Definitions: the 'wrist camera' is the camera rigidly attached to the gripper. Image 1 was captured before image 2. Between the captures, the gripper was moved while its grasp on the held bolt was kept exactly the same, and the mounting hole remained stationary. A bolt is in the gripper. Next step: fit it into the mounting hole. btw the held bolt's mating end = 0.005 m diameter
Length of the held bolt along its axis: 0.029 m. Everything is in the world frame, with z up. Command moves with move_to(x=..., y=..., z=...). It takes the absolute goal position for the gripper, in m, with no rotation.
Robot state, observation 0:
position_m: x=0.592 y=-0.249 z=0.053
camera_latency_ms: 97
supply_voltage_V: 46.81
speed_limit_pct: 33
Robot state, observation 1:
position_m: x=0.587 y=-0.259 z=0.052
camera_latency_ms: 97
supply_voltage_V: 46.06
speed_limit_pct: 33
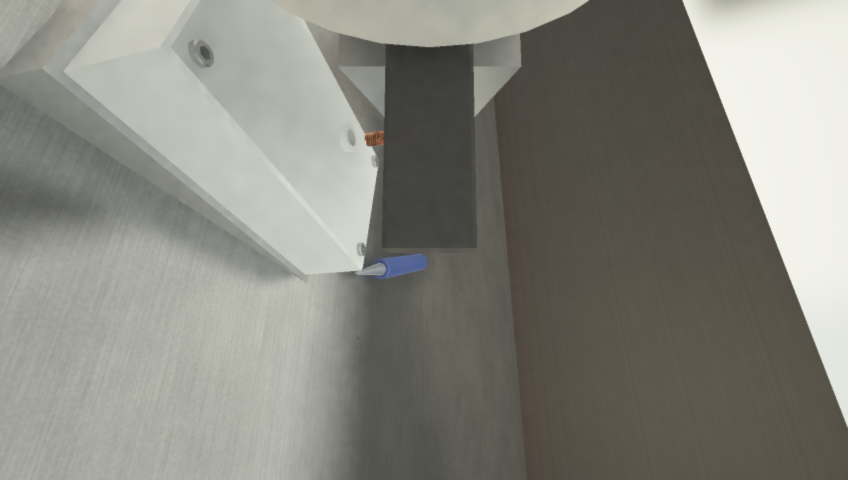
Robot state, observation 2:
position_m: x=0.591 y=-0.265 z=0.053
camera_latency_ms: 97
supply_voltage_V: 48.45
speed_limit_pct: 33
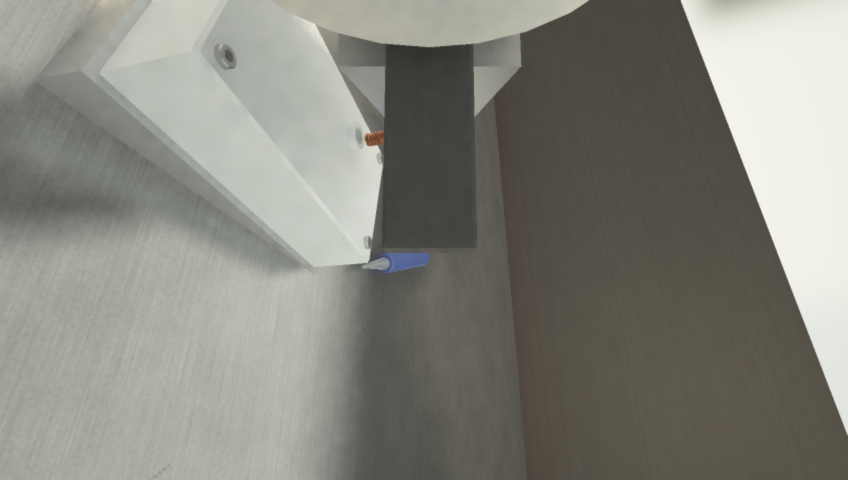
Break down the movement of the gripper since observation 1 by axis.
x=0.004 y=-0.006 z=0.001
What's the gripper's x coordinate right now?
0.591
